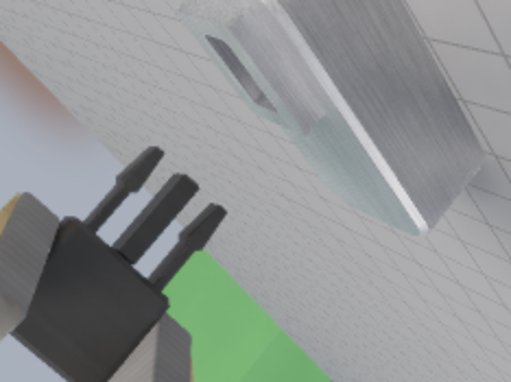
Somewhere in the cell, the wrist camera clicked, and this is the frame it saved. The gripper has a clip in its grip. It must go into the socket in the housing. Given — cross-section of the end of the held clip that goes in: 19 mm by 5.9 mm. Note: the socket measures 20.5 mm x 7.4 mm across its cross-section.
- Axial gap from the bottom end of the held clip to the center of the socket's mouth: 22.5 mm
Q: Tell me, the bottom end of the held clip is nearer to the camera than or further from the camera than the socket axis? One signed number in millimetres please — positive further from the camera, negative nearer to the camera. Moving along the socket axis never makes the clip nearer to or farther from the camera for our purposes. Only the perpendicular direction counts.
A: -6.9
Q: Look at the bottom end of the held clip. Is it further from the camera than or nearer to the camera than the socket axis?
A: Nearer
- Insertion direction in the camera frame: [0.64, -0.74, 0.20]
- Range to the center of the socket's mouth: 16.6 cm
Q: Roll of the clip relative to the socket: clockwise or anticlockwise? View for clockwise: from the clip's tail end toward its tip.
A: Anticlockwise
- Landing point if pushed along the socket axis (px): [270, 84]
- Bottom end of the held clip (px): [188, 178]
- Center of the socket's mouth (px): [241, 74]
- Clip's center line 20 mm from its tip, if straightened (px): [112, 267]
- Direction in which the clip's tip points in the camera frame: [0.64, -0.74, 0.21]
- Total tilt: 0°
